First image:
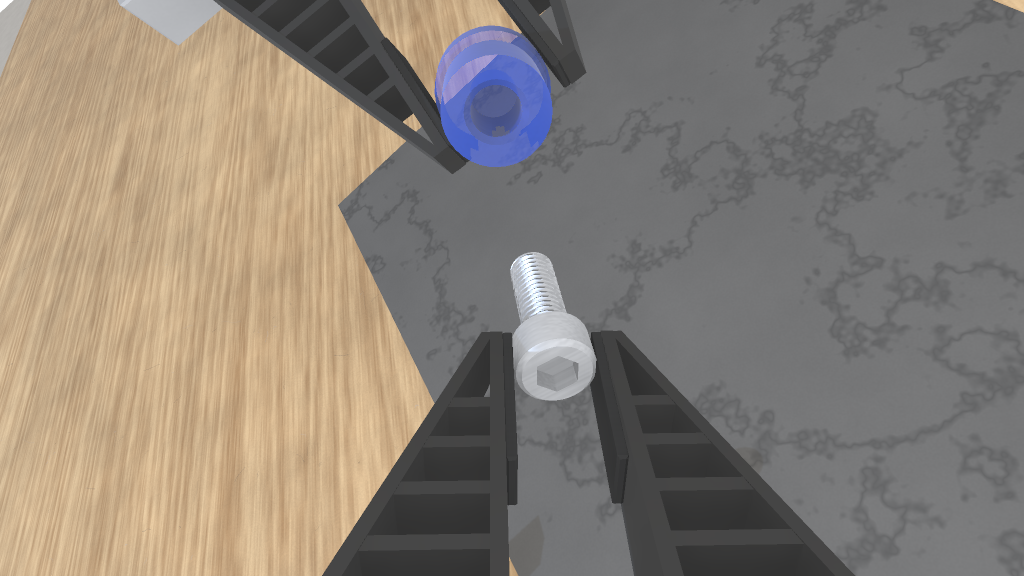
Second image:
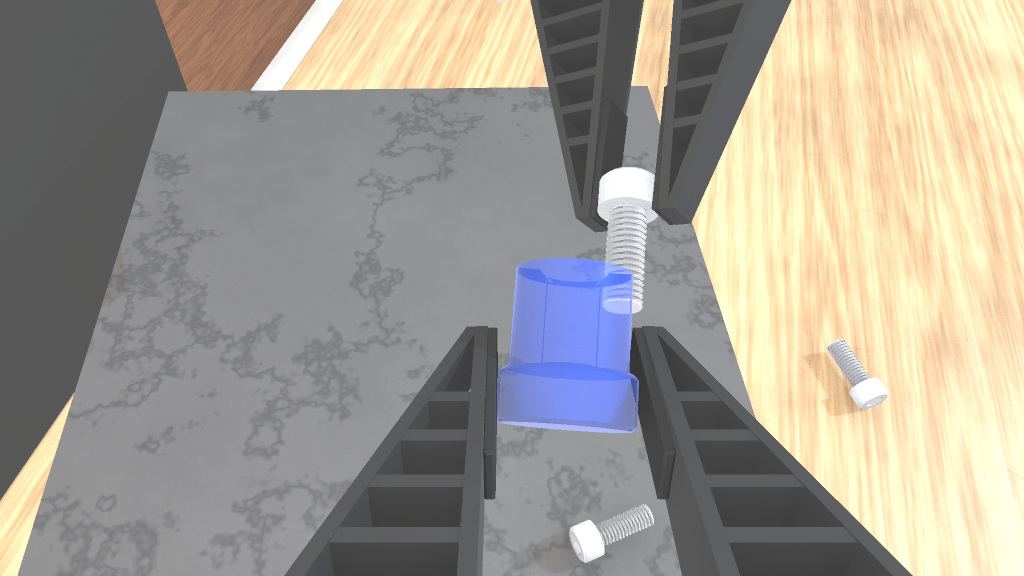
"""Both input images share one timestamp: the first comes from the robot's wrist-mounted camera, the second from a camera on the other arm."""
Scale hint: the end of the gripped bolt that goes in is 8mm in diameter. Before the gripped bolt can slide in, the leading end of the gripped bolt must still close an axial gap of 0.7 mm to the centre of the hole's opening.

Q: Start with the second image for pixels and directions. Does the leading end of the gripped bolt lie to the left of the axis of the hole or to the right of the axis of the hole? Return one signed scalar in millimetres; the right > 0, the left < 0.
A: 8.5

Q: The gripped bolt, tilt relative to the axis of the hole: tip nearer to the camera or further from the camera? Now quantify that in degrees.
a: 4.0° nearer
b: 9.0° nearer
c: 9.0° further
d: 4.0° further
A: b

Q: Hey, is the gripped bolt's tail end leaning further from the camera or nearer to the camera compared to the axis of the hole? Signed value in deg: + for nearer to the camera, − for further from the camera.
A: -9.0

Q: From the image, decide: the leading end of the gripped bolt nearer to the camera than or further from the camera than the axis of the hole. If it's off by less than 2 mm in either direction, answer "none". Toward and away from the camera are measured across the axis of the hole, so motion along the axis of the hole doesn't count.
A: further

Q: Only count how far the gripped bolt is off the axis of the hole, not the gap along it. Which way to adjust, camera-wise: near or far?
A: Near.
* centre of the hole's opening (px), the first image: [496, 112]
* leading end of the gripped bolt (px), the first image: [531, 269]
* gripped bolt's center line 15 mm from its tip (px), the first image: [543, 319]
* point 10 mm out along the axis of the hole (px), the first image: [499, 128]
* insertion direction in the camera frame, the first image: [-0.05, -0.45, 0.89]
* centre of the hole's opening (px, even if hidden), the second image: [574, 273]
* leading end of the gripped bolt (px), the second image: [622, 307]
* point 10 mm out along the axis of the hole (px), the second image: [578, 213]
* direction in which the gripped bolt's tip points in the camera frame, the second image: [-0.11, 0.92, -0.37]
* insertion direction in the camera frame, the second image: [-0.08, 0.97, -0.22]
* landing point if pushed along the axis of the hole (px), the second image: [622, 311]
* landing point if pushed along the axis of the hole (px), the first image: [530, 267]
